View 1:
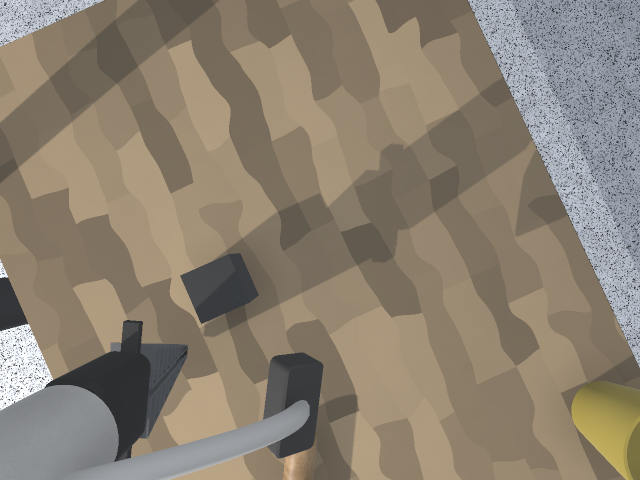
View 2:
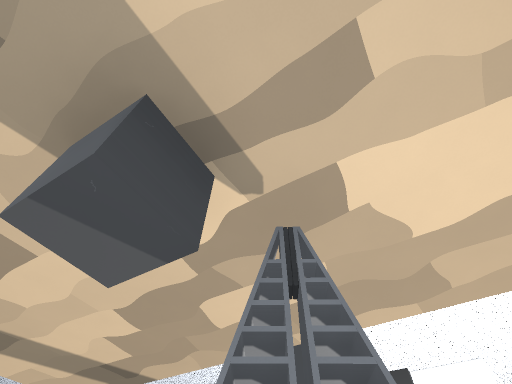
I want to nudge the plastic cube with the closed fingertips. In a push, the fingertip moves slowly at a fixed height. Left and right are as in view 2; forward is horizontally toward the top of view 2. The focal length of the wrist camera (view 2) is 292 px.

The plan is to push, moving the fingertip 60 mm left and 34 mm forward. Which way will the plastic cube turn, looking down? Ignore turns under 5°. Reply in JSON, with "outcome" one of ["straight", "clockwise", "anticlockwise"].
{"outcome": "anticlockwise"}

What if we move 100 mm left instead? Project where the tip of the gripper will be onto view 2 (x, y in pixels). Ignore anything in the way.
(97, 231)

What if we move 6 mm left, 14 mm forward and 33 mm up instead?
(281, 268)
